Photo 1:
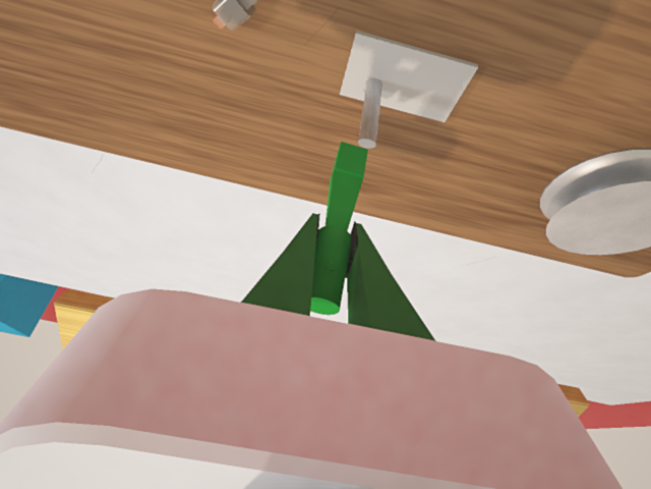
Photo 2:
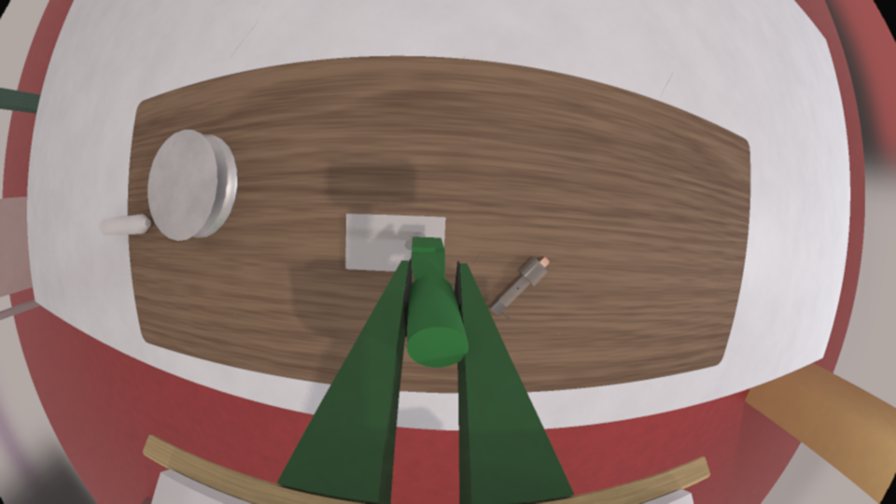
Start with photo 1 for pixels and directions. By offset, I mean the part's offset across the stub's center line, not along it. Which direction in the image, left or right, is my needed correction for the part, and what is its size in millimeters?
Right, 7.4 mm
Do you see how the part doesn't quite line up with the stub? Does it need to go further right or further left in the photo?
It needs to go further right.
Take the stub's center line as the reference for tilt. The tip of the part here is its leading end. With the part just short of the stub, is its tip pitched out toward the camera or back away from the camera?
Back away from the camera
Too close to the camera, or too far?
Too close.
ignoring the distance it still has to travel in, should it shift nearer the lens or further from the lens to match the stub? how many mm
further from the lens, 1.4 mm
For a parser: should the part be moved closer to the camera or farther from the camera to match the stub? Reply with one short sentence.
It should be moved farther from the camera.
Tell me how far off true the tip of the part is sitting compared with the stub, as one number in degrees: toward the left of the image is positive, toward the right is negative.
-2°
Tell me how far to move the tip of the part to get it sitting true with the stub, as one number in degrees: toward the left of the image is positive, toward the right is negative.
2°
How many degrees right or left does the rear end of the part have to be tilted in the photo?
2° right.
